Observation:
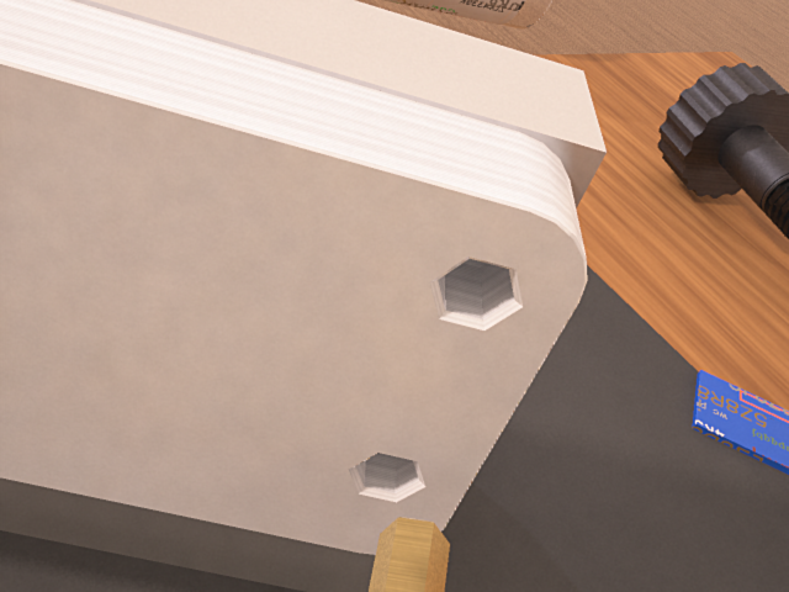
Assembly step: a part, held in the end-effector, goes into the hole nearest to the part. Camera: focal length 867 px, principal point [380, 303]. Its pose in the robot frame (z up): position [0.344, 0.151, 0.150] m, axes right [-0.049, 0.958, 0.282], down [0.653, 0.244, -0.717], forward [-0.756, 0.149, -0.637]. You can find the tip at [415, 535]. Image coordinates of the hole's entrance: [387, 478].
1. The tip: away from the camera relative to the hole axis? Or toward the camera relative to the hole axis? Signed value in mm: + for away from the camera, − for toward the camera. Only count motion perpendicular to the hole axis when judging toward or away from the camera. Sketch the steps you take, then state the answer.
Tip at [415, 535], hole at [387, 478]
Gap along the axis ≈ 10.5 mm
Pushed straight in, it lands at [416, 468]
Its miss has a component of 11.4 px toward the camera
Scale that way ≈ 4.68 px/mm
Offset = 11.4 / 4.68 = 2.4 mm
Final answer: -2.4

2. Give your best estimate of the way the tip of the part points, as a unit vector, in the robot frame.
[-0.99, 0.12, 0.00]

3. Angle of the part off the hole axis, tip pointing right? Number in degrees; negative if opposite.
7

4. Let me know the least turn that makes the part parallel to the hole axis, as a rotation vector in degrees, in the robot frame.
[0, 0, 7]

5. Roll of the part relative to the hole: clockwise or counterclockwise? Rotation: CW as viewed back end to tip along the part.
counterclockwise

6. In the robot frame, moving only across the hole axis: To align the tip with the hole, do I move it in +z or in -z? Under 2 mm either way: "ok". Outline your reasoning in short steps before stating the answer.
Move right ≈ -3.9 mm, along [0.00, 0.96, 0.28]
Move away from the camera ≈ 2.4 mm, along [0.00, 0.28, -0.96]
z: -3.9 × 0.28 + 2.4 × -0.96 = -3.4 mm
Final answer: -z

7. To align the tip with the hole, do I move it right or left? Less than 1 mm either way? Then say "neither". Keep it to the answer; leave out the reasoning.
left

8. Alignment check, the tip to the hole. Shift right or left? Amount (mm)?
left, 3.9 mm

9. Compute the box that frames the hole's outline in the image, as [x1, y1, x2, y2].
[356, 457, 418, 497]

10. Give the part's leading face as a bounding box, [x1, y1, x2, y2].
[387, 517, 443, 552]

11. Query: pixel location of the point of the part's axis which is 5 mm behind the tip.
[409, 569]

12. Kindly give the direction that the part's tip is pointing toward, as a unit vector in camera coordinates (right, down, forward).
[0.16, -0.62, 0.77]

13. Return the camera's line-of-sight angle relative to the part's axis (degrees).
54°

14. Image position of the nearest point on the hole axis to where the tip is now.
[383, 545]
